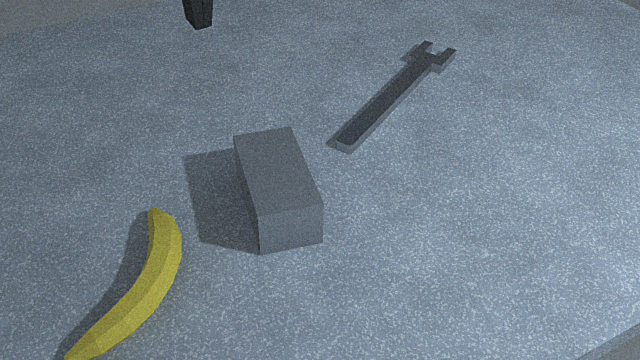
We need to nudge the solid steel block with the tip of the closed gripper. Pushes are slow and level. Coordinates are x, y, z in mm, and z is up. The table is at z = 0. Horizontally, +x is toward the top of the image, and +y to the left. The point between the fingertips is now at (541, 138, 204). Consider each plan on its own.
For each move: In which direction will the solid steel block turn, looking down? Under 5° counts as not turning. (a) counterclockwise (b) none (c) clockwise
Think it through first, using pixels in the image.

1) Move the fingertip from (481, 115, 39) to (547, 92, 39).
Center of mass: (276, 187)
Path: (239, 237) to (270, 185)
The line of the push goes through the center of mass.
The fingertip meets that side 55° from head-on, so it slides along it, and the force ends up right of the center of mass.
That turns it counterclockwise.
Answer: a

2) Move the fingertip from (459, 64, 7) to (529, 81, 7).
Center of mass: (276, 187)
Path: (299, 282) to (283, 223)
The line of the push goes through the center of mass.
That leaves almost no lever to turn it.
Answer: b

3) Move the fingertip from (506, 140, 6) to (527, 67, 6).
Center of mass: (276, 187)
Path: (216, 241) to (297, 225)
Looking along the push, its line passes 36 mm right of the center of mass.
Pushing on the right turns it counterclockwise.
Answer: a

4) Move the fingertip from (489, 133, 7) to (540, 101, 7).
Center of mass: (276, 187)
Path: (222, 256) to (262, 214)
Looking along the push, its line passes 1 mm left of the center of mass.
The fingertip meets that side 42° from head-on, so it slides along it, and the force ends up right of the center of mass.
That turns it counterclockwise.
Answer: a

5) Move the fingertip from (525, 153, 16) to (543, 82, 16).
Center of mass: (276, 187)
Path: (204, 219) to (282, 206)
Looking along the push, its line passes 17 mm right of the center of mass.
Pushing on the right turns it counterclockwise.
Answer: a

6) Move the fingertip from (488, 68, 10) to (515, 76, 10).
Center of mass: (276, 187)
Path: (295, 255) to (288, 232)
Looking along the push, its line passes 1 mm left of the center of mass.
That leaves almost no lever to turn it.
Answer: b

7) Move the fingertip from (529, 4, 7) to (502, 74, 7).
Center of mass: (276, 187)
Path: (365, 223) to (289, 245)
Looking along the push, its line passes 58 mm left of the center of mass.
Pushing on the left turns it clockwise.
Answer: c

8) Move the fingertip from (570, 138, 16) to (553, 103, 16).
Center of mass: (276, 187)
Path: (226, 186) to (260, 198)
Looking along the push, its line passes 12 mm right of the center of mass.
Pushing on the right turns it counterclockwise.
Answer: a
